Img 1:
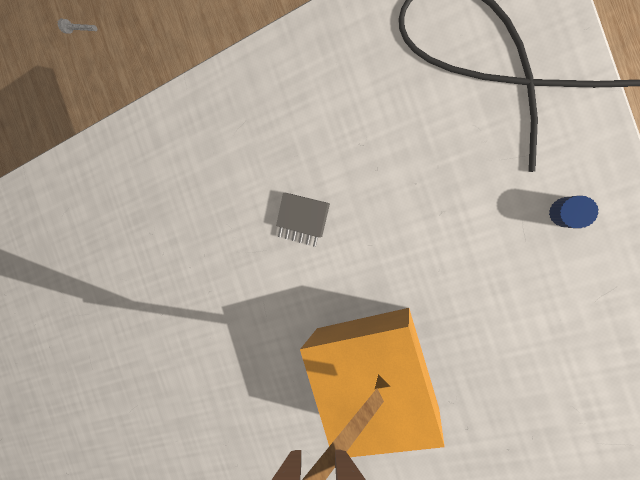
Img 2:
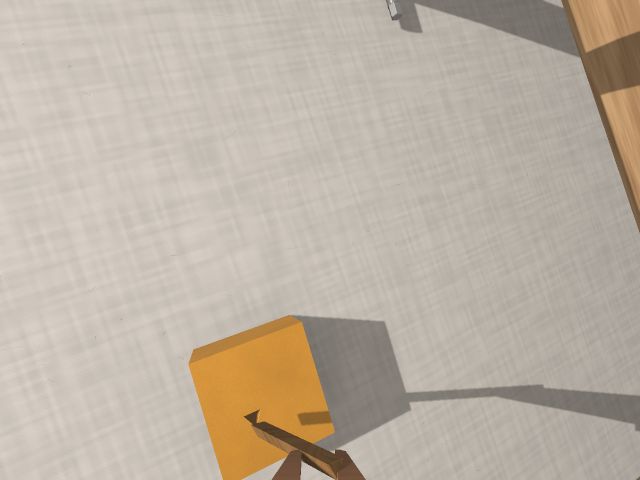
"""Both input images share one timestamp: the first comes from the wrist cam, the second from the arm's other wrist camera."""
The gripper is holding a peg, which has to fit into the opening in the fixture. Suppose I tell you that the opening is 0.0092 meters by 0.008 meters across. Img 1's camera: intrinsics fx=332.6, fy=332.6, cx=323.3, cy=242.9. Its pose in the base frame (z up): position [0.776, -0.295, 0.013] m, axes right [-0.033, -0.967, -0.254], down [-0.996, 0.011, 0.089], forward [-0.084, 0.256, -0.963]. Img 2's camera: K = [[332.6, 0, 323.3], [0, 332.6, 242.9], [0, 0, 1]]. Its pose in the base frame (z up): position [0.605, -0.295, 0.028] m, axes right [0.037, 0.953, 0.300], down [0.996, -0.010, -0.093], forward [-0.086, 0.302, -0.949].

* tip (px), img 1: (377,395)
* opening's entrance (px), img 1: (381,383)
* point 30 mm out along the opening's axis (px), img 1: (375,415)
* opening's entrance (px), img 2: (253,417)
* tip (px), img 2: (257,427)
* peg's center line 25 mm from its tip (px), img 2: (282,440)
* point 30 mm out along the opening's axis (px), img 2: (260,443)
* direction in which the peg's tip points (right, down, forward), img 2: [-0.61, 0.20, 0.77]
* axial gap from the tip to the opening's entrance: 12.6 mm
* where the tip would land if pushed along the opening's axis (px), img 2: (254,417)
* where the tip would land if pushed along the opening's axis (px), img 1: (379,383)
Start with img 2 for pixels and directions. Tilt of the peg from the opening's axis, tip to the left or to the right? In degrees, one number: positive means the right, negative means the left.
-21
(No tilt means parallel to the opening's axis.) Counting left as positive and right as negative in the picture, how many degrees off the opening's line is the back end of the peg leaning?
-21°
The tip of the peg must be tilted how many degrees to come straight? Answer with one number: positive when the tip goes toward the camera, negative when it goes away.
+2°
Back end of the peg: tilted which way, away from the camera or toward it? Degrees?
Toward the camera, 2°
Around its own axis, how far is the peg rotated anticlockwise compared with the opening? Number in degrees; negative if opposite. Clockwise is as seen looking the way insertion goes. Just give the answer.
-17
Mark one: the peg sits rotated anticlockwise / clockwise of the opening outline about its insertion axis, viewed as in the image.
clockwise
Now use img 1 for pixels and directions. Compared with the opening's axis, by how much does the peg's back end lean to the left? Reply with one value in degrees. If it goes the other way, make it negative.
19
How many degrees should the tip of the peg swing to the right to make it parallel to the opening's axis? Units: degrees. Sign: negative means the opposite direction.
-19
